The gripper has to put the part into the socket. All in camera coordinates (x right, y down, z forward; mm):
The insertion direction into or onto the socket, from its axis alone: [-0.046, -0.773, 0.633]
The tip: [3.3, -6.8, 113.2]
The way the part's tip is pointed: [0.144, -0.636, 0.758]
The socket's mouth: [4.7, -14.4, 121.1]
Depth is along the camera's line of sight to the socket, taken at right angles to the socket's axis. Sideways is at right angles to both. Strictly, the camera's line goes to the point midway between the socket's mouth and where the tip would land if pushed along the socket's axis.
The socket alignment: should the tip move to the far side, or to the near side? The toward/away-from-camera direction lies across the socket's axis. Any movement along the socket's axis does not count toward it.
Far side

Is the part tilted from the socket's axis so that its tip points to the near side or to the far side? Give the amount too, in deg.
Far side, 12 degrees

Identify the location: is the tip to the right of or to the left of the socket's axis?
Left

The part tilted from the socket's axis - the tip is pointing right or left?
Right
